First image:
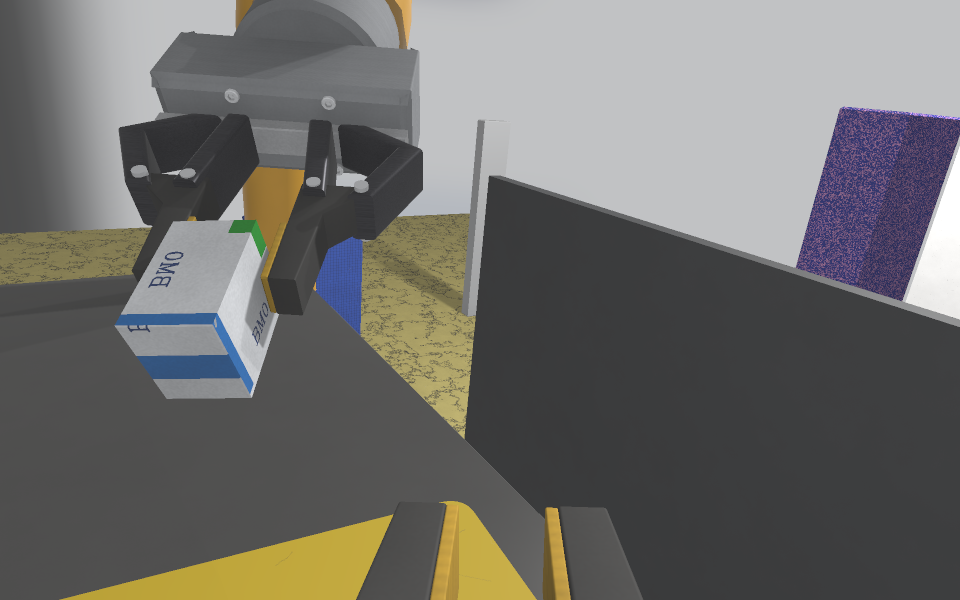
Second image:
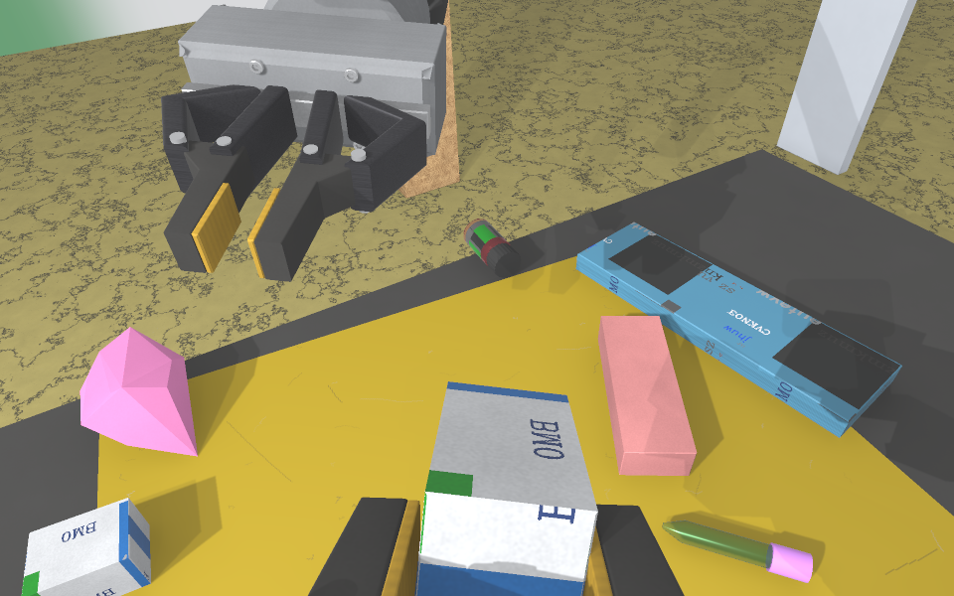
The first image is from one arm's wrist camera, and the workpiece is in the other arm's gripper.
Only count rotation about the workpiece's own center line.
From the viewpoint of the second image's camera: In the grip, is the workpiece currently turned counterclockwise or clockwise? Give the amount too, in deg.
Clockwise, 5.9 degrees
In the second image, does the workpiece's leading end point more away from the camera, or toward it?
Away
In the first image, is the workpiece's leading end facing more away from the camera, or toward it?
Toward
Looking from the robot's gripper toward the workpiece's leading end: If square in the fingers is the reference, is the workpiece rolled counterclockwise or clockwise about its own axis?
Clockwise
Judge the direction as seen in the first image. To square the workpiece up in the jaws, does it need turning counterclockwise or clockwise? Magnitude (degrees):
Clockwise, 5.9 degrees
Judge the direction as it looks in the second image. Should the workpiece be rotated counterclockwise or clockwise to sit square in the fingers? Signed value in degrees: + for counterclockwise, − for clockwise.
5.9
